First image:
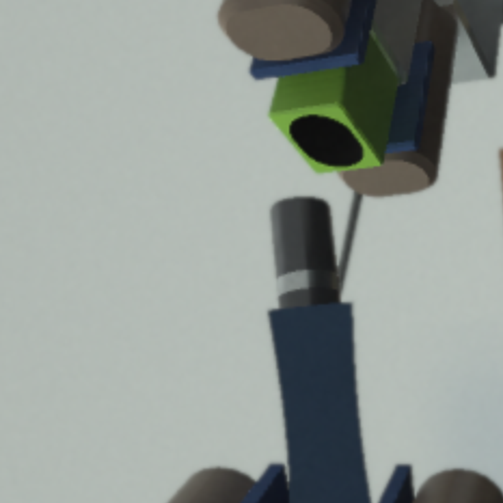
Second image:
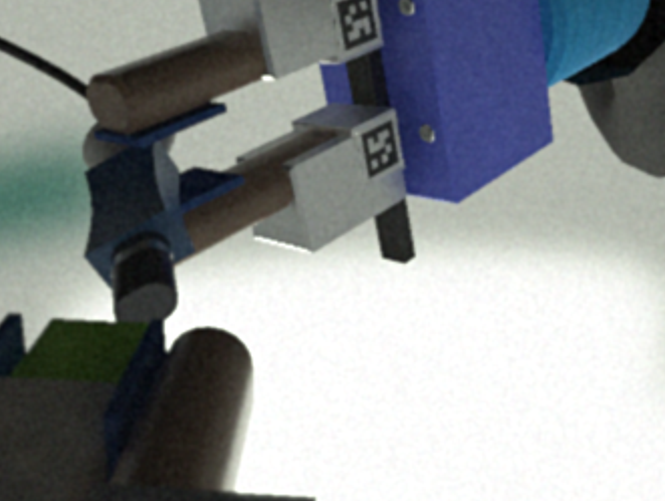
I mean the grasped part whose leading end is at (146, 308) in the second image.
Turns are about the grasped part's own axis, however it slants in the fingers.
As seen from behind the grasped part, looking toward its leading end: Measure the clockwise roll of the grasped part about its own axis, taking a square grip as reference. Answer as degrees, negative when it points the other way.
+17.7

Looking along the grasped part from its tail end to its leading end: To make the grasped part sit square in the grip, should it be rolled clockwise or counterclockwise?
counterclockwise

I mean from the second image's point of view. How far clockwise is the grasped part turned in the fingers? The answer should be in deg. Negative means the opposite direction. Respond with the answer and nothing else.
-17.7

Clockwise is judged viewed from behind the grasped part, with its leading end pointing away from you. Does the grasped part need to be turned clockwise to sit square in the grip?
no
